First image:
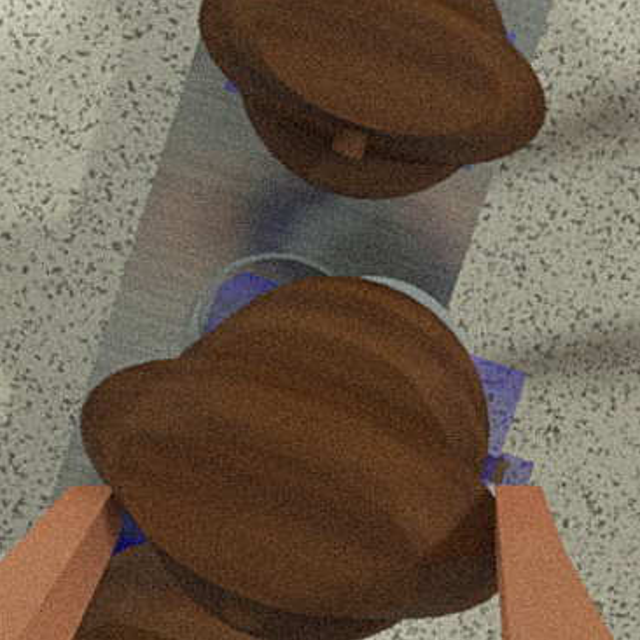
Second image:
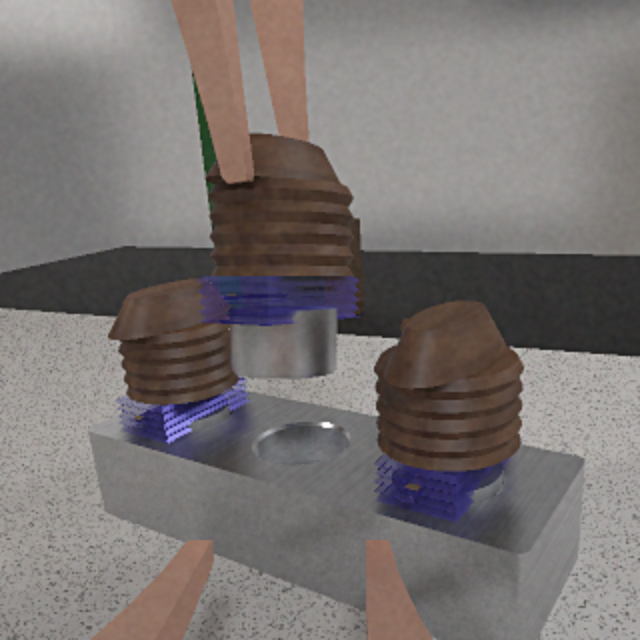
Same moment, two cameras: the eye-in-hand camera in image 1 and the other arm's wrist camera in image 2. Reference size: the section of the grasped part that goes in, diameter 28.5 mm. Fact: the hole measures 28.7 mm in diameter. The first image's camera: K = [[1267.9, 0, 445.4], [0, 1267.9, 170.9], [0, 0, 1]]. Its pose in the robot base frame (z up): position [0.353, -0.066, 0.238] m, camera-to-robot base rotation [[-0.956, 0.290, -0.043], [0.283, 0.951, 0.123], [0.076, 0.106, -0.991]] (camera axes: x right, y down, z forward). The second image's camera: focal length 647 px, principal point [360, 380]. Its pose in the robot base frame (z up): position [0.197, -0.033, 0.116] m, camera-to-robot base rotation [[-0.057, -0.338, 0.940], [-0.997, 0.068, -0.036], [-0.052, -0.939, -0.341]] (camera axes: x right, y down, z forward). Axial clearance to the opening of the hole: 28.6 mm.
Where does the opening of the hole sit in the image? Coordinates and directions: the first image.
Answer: [275, 344]

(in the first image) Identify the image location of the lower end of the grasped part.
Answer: [374, 372]

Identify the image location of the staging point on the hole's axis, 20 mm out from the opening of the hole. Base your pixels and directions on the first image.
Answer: [267, 377]

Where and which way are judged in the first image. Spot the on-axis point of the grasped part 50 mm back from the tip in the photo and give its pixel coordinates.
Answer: [290, 495]

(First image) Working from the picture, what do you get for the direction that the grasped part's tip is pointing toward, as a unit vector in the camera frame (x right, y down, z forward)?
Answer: [0.12, -0.10, 0.99]

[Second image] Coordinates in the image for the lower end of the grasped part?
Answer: [284, 371]

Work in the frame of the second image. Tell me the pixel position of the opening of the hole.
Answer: [301, 441]

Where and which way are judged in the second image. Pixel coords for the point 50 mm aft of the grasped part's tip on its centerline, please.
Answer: [281, 180]

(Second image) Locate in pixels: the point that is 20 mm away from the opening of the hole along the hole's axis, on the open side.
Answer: [296, 380]

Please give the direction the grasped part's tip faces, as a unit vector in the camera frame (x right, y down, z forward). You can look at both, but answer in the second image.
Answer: [0.00, 0.99, 0.16]

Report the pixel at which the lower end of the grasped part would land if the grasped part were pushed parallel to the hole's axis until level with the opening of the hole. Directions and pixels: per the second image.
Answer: [294, 465]

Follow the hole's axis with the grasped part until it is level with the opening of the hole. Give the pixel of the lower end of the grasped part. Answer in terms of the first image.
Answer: [370, 326]

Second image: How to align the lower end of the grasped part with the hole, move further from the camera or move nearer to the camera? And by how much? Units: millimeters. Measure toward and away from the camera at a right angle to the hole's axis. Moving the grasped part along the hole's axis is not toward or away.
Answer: Further, 15.6 mm

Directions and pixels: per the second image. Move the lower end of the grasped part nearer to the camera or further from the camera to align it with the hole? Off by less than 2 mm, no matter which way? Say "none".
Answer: Further

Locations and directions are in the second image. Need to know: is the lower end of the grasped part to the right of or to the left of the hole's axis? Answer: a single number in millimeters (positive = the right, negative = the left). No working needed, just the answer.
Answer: -3.0

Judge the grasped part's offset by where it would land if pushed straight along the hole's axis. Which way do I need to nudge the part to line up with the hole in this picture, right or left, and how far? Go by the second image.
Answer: Right, 3.0 mm

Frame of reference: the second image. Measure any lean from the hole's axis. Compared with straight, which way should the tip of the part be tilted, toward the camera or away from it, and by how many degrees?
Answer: Away from the camera, 10°

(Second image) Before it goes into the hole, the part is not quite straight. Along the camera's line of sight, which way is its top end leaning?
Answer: Away from the camera

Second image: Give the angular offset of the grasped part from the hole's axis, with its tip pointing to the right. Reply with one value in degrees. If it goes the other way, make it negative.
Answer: -4

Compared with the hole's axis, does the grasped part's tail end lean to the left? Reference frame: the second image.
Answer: No

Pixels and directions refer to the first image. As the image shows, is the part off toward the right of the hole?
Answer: Yes

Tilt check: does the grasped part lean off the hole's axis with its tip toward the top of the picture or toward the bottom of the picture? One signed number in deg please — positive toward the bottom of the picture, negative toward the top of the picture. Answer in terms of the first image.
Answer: 0

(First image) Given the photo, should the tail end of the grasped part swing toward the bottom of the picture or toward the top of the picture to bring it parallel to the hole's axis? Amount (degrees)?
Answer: 0°
